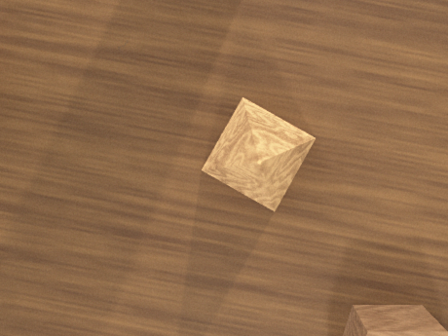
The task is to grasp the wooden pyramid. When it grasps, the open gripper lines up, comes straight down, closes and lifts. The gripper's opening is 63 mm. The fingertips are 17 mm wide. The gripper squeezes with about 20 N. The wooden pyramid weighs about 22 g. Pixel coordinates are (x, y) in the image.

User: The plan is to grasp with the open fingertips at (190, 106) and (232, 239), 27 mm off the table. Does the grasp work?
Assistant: No
